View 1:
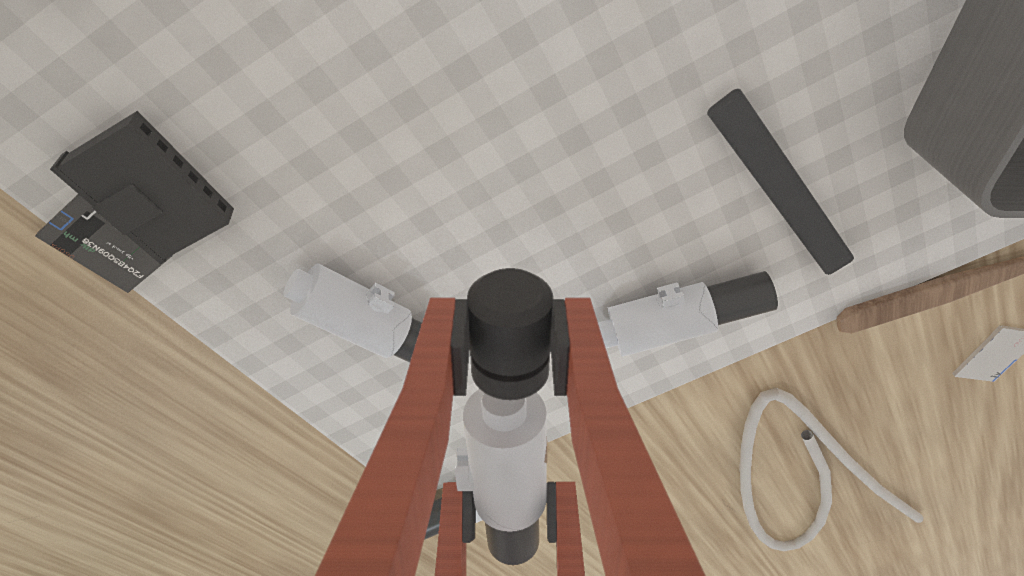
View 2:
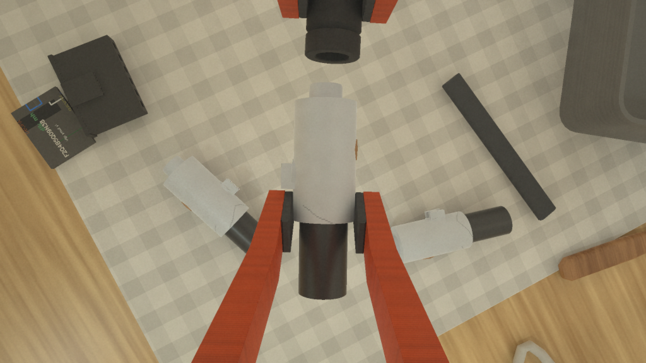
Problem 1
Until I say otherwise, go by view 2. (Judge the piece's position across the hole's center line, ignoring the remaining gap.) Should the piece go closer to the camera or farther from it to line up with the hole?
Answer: Farther

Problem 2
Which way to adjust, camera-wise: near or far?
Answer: Far.

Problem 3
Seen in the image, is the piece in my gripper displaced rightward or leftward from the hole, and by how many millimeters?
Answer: Leftward, 1 mm

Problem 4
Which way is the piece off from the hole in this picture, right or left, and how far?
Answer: Left, 1 mm

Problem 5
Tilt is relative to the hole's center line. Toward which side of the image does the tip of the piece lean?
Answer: Left

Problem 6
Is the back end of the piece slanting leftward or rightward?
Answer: It slants rightward.
